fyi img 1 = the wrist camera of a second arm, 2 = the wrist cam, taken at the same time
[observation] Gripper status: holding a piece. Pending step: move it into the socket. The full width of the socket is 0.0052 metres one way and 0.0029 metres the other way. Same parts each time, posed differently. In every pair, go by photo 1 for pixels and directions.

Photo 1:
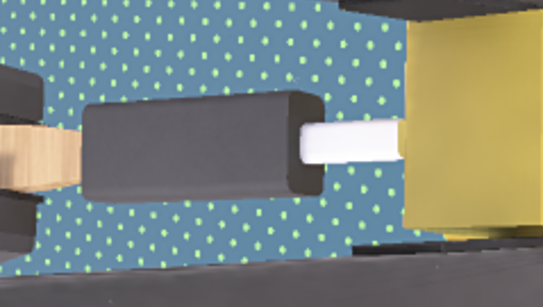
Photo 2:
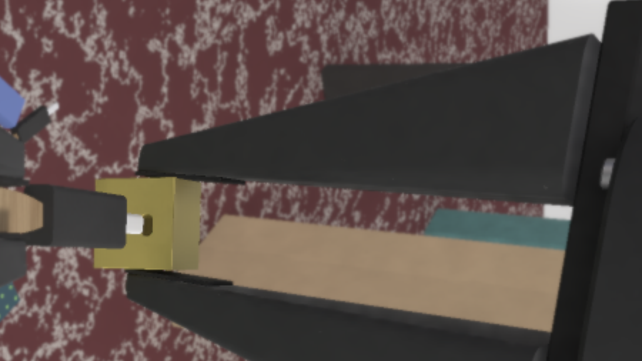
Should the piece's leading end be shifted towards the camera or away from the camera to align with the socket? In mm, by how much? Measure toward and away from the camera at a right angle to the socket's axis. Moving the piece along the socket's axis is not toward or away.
0 mm
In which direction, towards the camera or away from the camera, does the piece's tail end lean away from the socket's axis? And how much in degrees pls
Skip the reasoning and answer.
0.0°
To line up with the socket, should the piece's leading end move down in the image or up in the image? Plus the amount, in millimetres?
0 mm
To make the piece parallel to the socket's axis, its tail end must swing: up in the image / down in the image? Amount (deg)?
0.0°

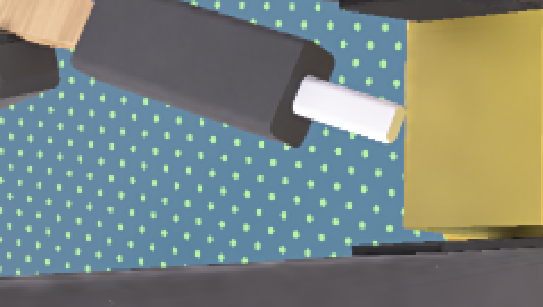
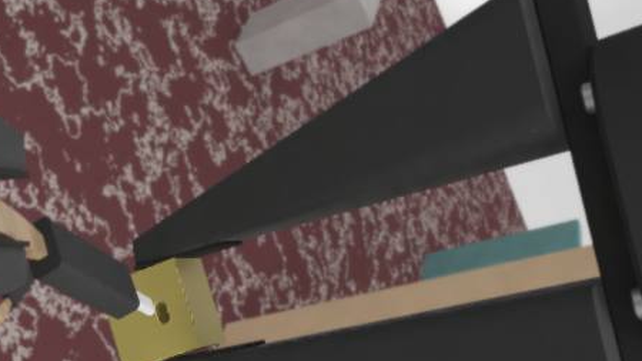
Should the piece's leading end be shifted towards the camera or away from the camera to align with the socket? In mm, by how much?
0 mm
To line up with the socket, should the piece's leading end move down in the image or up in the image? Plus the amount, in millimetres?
2 mm down
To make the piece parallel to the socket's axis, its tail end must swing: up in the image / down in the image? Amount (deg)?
18.2° down

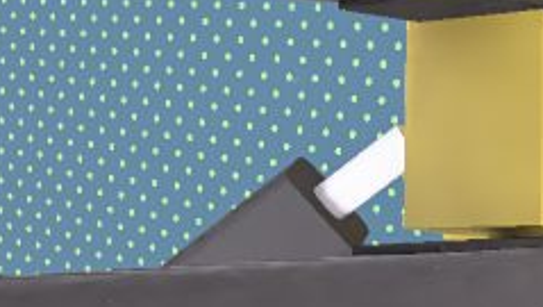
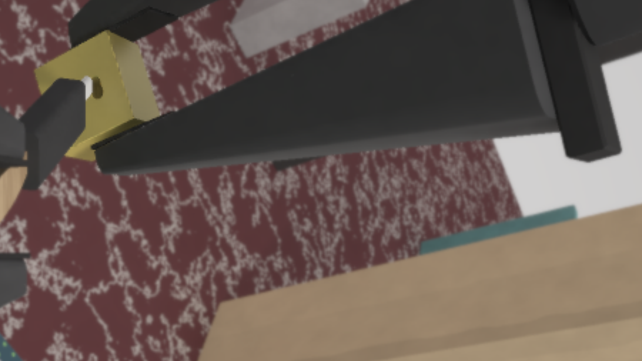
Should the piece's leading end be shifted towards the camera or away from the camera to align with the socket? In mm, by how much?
0 mm
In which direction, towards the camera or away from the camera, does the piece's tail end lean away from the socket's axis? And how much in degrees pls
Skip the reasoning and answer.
4.9° towards
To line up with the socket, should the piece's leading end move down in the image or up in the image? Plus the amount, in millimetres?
0 mm
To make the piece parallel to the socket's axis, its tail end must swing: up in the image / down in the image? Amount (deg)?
31.3° up

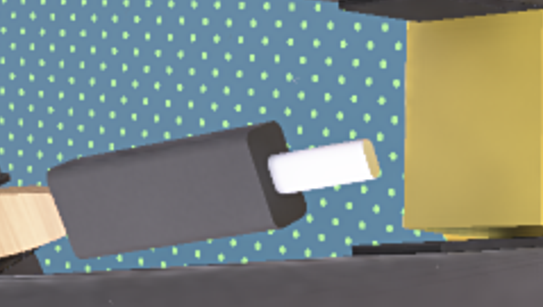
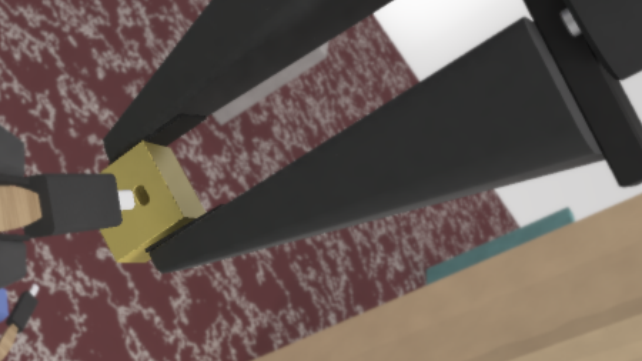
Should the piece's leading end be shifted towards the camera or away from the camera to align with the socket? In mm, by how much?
1 mm away
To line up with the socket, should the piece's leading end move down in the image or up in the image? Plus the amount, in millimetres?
2 mm up
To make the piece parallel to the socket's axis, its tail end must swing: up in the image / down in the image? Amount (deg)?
6.0° up

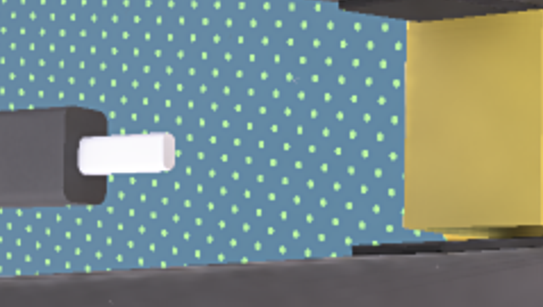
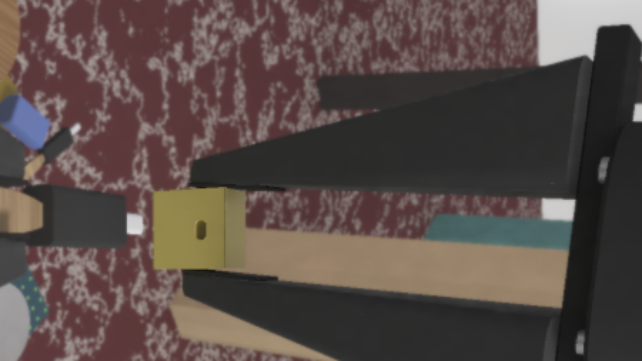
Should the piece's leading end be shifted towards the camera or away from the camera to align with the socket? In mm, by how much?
0 mm
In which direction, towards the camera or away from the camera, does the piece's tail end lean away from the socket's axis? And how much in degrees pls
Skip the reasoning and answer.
0.0°
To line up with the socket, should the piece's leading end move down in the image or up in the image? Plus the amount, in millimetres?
0 mm
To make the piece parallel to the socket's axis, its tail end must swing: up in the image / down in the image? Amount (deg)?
0.0°

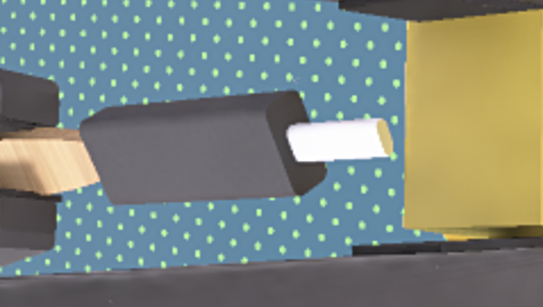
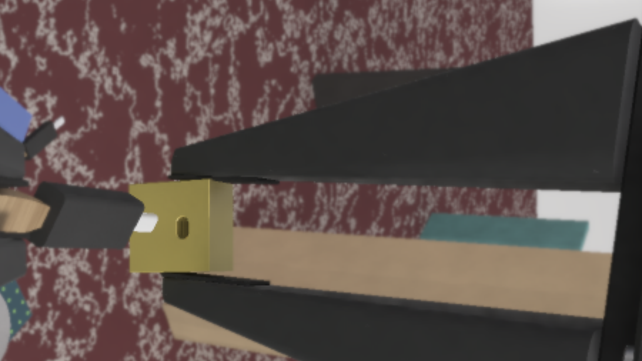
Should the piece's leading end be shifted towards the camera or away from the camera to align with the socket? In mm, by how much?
4 mm towards
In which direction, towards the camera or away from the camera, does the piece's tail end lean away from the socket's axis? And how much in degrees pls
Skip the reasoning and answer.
3.7° away
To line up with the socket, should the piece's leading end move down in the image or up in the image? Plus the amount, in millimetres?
0 mm
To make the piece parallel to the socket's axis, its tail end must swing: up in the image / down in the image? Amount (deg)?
0.7° up
